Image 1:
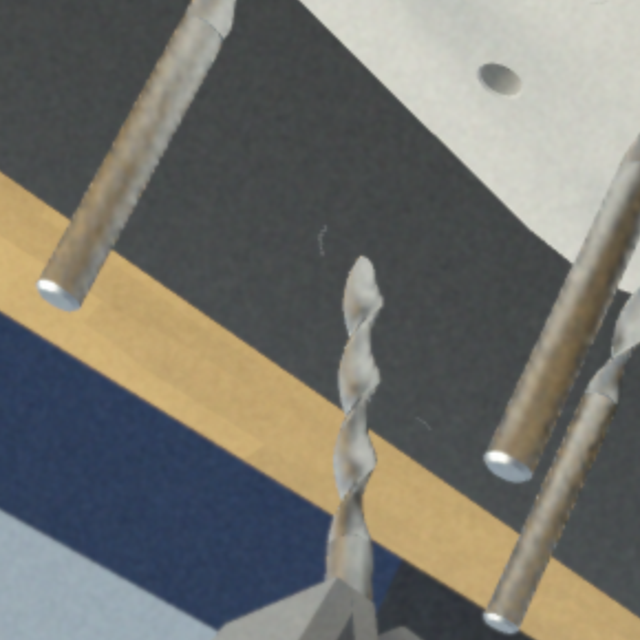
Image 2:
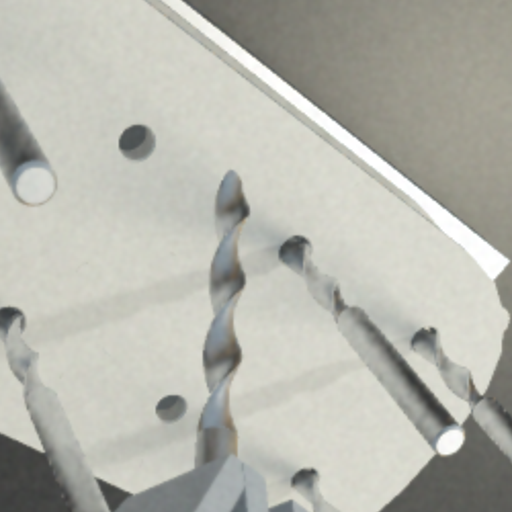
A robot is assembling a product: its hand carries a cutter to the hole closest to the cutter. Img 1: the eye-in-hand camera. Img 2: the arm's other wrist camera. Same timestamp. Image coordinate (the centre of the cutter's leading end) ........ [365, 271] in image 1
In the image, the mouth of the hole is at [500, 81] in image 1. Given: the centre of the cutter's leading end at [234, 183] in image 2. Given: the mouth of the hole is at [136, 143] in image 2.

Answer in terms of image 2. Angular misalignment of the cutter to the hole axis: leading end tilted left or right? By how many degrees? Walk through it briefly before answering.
Leading end at [234, 183]
30 mm back along its center line: [217, 443]
If it were straight, that would be at [364, 344]
The difference has a component of 129.5 px left
At about 11.92 px/mm, that's 129.5 / 11.92 = 10.9 mm
Its back end leans asin(10.9 / 30) = 21° that way, so its leading end points right
Answer: right, 21°

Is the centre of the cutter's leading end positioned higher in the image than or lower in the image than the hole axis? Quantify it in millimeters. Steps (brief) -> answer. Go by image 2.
Leading end at [234, 183], hole at [136, 143]
Gap along the axis ≈ 19.2 mm
Pushed straight in, it lands at [172, 106]
Its miss has a component of 31.6 px up in the image
Scale that way ≈ 9.3 px/mm
Offset = 31.6 / 9.3 = 3.4 mm
Answer: higher, 3.4 mm

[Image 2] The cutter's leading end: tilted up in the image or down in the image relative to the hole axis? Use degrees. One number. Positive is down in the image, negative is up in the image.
-18
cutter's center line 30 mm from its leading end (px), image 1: [350, 553]
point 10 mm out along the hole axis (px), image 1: [453, 177]
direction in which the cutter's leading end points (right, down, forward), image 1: [0.05, -0.86, 0.51]
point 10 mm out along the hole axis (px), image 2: [164, 182]
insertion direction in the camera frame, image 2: [-0.33, -0.62, 0.71]
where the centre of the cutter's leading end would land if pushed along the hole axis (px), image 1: [455, 90]

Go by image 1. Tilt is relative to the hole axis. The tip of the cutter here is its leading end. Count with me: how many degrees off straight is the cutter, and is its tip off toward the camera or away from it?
23 degrees, away from the camera.

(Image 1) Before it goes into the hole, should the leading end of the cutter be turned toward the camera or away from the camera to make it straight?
toward

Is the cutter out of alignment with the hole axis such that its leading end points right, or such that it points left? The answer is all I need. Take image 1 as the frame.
left
